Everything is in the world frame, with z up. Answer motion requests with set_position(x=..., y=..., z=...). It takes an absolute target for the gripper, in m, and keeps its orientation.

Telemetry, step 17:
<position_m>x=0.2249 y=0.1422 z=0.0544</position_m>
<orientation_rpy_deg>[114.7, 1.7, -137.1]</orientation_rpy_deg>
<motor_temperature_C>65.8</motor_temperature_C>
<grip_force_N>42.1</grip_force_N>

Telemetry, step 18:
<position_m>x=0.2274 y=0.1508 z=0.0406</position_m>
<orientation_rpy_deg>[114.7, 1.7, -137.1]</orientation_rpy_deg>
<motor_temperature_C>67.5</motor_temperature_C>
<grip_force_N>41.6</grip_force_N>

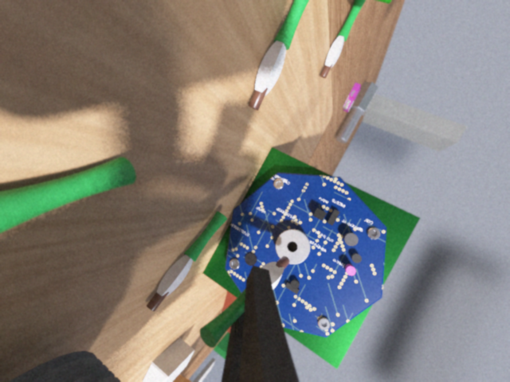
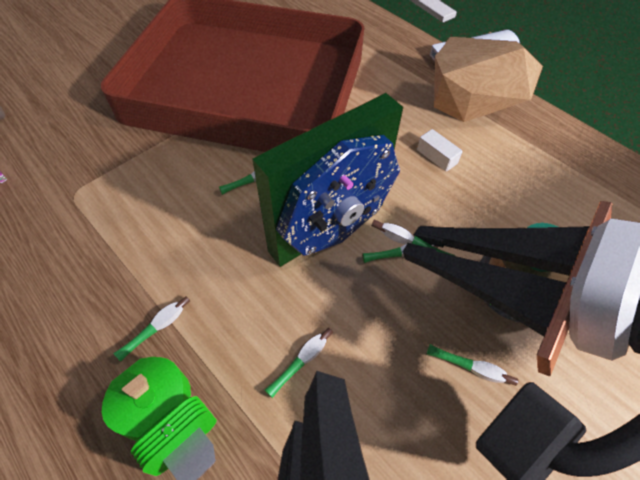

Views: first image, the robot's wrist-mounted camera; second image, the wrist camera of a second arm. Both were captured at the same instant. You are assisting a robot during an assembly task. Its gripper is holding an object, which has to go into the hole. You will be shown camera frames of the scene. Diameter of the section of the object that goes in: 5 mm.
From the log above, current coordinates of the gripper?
x=0.2274 y=0.1508 z=0.0406

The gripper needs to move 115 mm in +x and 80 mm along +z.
set_position(x=0.3424, y=0.1508, z=0.1206)
